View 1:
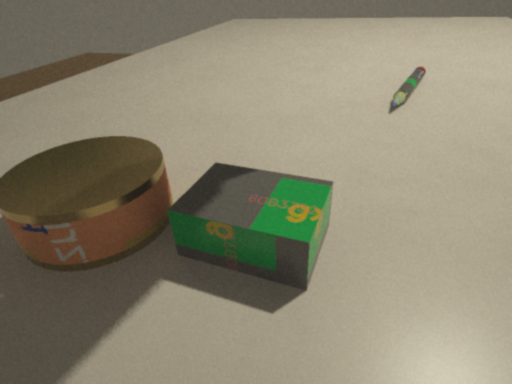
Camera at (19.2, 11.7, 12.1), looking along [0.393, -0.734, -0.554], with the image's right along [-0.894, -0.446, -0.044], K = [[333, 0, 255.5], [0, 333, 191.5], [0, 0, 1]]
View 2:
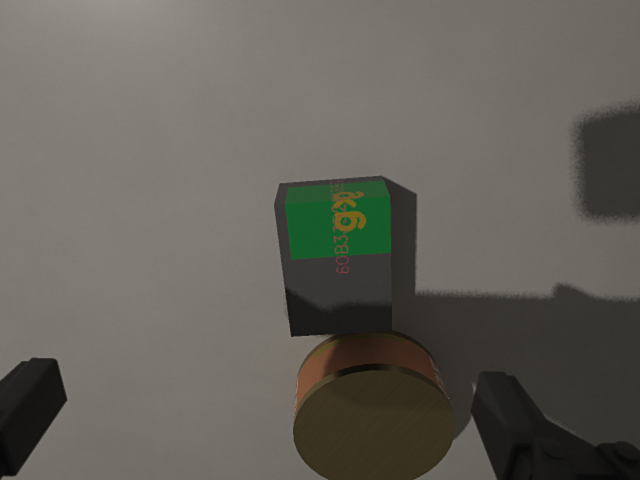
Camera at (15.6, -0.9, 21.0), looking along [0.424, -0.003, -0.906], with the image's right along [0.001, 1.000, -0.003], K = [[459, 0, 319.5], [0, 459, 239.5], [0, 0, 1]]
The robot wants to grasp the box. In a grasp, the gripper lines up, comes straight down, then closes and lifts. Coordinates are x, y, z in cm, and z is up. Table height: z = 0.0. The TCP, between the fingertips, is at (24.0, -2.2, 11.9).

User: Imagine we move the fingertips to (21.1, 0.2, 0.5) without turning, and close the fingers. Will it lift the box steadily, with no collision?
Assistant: No

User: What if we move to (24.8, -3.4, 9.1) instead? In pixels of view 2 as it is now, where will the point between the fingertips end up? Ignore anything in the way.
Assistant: (243, 341)

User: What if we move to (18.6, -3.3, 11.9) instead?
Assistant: (203, 184)

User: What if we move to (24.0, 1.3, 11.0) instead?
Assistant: (400, 361)

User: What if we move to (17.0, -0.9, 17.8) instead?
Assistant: (316, 223)

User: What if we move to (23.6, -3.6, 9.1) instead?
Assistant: (232, 311)

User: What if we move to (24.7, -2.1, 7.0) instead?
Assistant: (289, 302)

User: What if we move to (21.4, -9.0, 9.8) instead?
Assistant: (25, 256)
